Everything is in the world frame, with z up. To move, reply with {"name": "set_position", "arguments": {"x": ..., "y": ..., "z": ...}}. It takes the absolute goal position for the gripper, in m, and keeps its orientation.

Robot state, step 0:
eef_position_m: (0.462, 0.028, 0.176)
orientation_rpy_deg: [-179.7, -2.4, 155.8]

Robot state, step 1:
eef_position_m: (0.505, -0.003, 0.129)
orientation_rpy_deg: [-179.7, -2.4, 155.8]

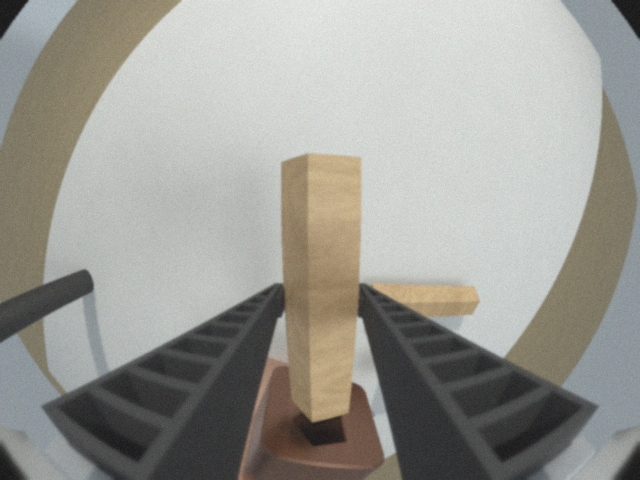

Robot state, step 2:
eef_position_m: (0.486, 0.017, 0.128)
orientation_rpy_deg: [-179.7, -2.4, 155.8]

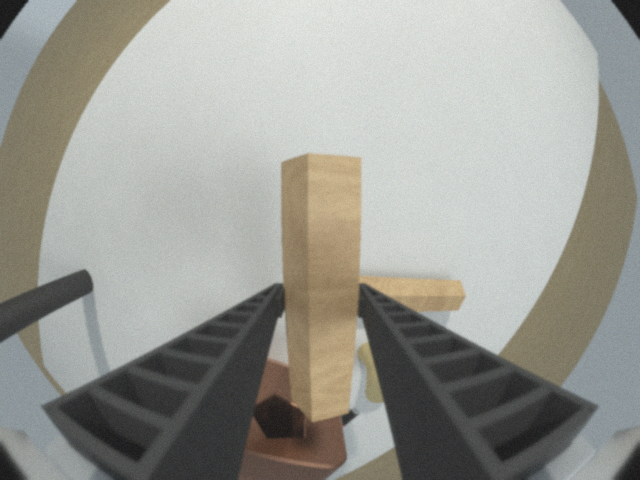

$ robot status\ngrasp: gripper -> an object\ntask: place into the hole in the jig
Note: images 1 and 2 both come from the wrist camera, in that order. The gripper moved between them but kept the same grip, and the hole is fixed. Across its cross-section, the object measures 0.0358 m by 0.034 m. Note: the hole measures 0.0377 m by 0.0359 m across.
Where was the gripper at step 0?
(0.462, 0.028, 0.176)

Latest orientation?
[-179.7, -2.4, 155.8]
